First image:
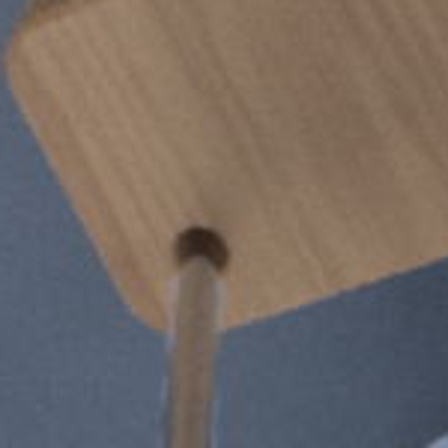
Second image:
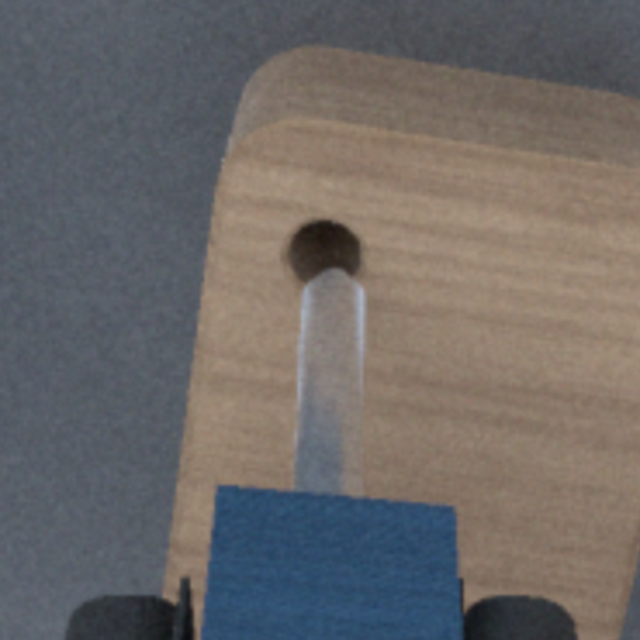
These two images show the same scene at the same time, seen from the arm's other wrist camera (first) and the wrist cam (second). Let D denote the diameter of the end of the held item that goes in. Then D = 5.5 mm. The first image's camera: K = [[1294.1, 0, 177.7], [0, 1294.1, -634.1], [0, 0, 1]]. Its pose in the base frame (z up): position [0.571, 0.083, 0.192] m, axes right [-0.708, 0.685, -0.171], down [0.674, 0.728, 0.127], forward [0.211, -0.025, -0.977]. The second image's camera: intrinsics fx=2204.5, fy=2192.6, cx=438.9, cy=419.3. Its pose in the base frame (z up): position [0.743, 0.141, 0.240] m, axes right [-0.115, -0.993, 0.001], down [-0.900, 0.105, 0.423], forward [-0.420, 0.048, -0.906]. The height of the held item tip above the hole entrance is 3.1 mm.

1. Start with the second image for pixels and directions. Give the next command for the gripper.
Tilt the held item's rear end 2.5° left and 8.1° to the near side, pivoting on its tip. Move the held item 1.1 mm left and 1.0 mm to the near side. Then guide it straight in.
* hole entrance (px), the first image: (201, 255)
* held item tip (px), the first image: (199, 266)
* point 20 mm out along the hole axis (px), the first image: (171, 407)
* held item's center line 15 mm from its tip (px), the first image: (192, 367)
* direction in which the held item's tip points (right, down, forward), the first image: [0.07, -0.02, 1.00]
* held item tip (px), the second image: (334, 281)
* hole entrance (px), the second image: (324, 257)
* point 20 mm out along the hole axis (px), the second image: (313, 343)
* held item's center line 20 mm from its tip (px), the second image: (330, 401)
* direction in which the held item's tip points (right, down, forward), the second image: [-0.02, -0.55, 0.83]
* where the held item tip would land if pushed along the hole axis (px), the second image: (335, 268)
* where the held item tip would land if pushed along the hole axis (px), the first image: (203, 245)
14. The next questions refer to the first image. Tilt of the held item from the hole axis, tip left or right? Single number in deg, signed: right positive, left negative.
-4.7
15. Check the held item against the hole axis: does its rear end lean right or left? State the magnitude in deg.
4.7° right
